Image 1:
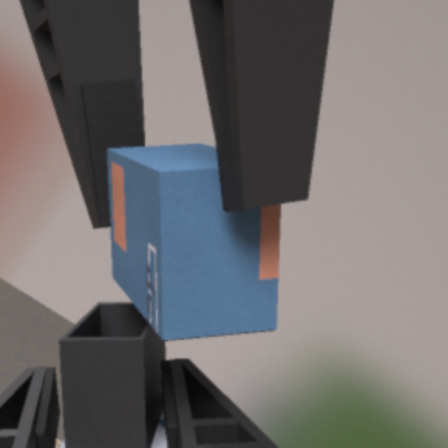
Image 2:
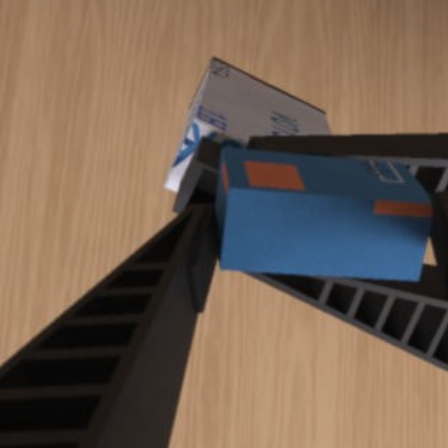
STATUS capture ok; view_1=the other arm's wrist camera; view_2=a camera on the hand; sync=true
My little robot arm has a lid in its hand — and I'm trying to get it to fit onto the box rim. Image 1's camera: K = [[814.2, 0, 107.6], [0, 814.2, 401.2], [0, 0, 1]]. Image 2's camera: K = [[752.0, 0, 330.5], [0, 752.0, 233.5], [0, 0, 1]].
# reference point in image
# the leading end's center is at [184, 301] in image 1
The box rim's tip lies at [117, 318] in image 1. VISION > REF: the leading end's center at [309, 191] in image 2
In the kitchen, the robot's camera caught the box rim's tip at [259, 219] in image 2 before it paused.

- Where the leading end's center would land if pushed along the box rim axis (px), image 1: [184, 325]
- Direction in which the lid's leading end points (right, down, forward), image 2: [-0.18, -0.42, 0.89]
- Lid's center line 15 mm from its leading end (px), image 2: [321, 219]
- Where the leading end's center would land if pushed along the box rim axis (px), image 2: [308, 185]
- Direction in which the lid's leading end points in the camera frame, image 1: [0.04, 0.93, 0.37]
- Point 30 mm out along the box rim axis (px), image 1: [111, 139]
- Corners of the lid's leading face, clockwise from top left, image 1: [112, 279], [199, 271], [276, 331], [163, 342]
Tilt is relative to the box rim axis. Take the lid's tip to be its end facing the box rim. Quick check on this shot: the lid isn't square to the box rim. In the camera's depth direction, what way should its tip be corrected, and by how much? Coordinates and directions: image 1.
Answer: Toward the camera, 6°
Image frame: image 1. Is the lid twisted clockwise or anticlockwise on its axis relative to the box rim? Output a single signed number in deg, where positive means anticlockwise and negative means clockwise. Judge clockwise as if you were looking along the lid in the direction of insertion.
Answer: +19
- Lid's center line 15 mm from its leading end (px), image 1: [183, 209]
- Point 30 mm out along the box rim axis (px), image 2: [259, 279]
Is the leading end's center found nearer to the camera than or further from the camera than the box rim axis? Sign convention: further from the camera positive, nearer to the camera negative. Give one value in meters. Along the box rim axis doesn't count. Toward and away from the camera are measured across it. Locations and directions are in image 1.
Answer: -0.008
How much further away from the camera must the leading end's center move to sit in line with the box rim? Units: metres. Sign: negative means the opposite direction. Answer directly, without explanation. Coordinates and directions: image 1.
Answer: +0.008
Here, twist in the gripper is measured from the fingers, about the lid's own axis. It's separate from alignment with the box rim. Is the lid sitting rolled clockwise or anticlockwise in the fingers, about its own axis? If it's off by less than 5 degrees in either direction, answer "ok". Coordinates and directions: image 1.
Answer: Clockwise
